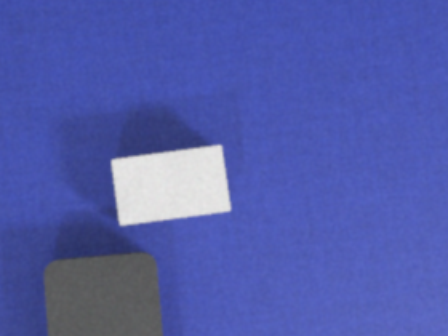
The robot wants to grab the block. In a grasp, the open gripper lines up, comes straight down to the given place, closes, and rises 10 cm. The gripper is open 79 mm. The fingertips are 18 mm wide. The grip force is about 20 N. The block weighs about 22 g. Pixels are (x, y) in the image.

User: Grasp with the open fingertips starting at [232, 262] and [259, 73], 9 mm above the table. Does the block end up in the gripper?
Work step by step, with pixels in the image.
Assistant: Way in: clear.
The fingers overlap it by 12 mm from their tips.
They meet a corner or a slope.
That's too steep for friction to hold.
Answer: No
